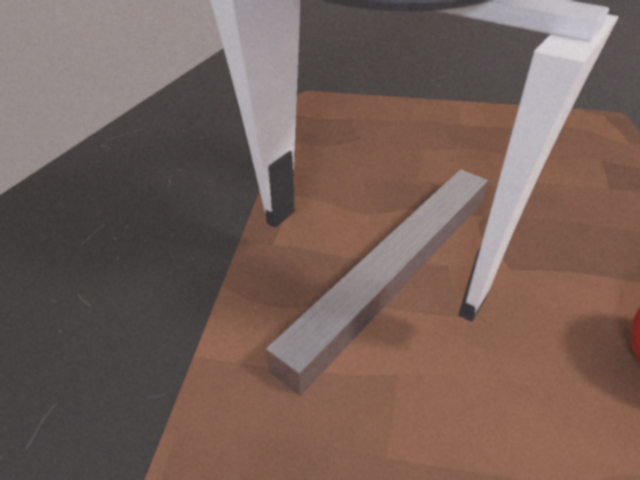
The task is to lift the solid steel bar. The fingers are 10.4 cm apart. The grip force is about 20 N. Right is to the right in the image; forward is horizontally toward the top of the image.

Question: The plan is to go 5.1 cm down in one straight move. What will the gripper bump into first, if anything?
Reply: The table
